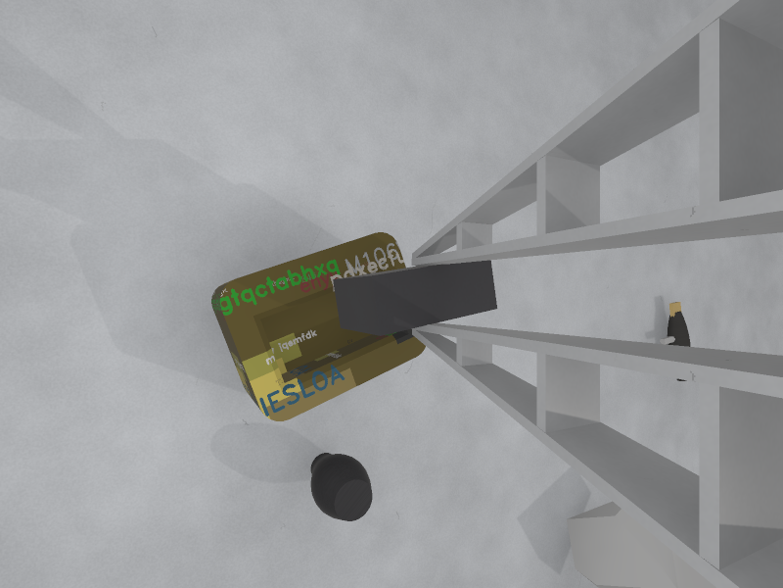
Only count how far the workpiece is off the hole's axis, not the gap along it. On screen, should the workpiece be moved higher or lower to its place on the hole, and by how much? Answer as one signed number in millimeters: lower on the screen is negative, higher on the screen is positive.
-12 mm

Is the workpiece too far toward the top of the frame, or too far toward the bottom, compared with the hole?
Too far toward the top

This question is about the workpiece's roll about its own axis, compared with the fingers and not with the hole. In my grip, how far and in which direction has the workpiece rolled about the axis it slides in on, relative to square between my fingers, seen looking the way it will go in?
10° counterclockwise

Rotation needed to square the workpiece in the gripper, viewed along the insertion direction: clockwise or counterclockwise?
Clockwise

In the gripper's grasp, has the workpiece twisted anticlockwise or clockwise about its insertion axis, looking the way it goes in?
Anticlockwise

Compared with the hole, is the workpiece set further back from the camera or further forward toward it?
Further back

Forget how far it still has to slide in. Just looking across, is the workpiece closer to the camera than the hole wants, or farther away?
farther away

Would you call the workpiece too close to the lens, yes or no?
No

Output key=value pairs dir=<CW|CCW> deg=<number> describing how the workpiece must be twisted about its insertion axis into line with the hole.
dir=CCW deg=10

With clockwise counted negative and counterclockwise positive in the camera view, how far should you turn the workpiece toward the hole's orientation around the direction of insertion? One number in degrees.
+10°

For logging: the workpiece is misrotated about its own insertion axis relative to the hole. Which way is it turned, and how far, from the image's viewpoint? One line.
clockwise 10 degrees
